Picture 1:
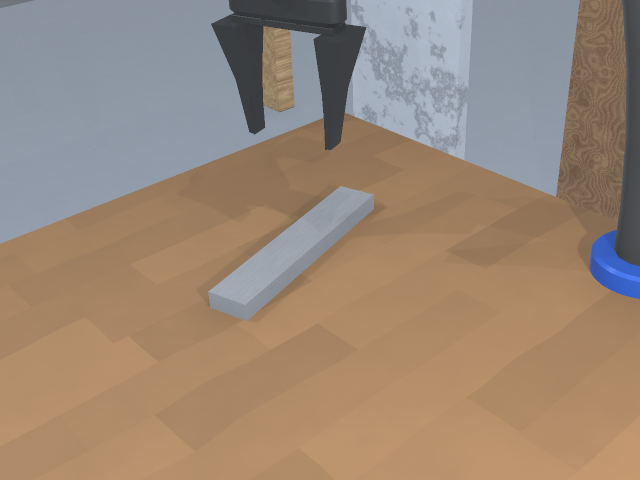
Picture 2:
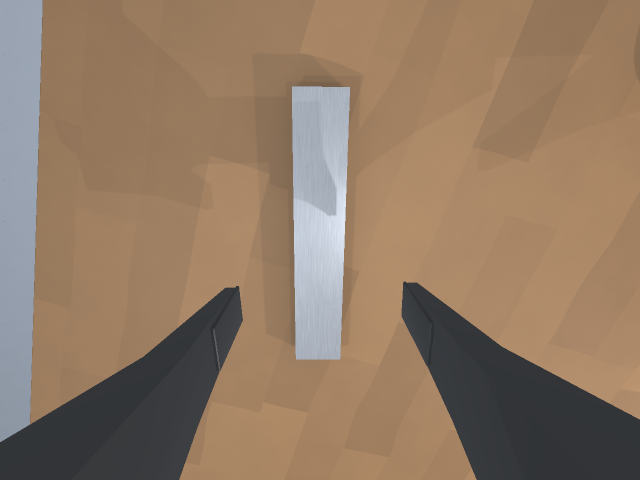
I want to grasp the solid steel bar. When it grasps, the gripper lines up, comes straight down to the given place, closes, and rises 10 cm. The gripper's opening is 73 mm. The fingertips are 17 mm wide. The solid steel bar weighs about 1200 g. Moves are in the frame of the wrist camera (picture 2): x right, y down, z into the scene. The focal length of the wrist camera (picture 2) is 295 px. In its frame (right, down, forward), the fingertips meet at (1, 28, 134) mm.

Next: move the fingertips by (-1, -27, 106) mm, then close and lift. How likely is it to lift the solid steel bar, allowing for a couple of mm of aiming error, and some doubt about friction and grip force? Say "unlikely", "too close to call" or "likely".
too close to call

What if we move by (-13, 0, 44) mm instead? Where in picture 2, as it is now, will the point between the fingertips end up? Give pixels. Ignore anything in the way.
(300, 286)

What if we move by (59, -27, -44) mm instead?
(517, 243)

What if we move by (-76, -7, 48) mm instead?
(197, 273)

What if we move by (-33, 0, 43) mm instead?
(266, 286)
